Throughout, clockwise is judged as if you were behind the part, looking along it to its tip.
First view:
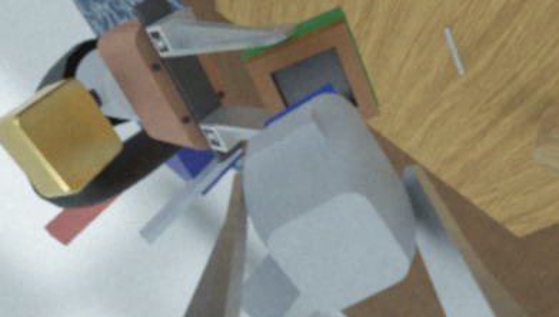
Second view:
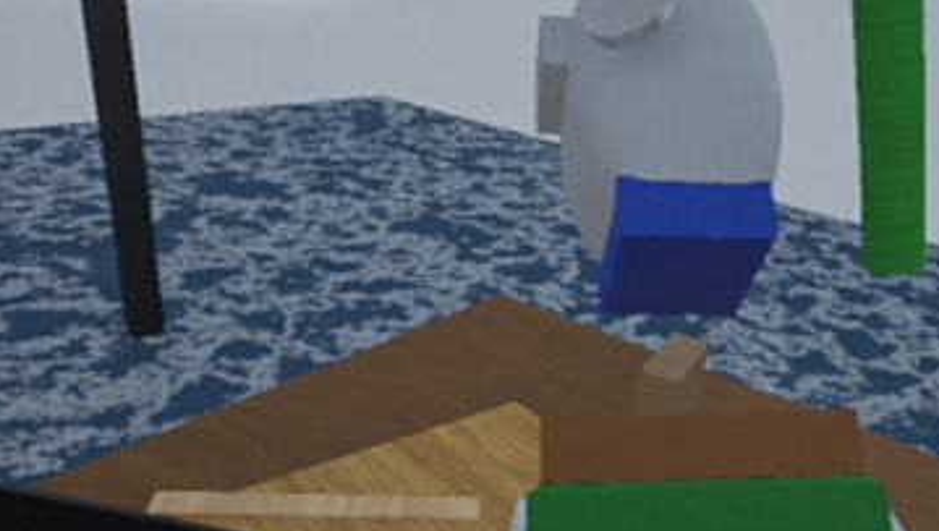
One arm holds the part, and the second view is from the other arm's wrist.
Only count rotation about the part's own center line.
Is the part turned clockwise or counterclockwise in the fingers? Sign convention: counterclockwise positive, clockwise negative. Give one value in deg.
30.6
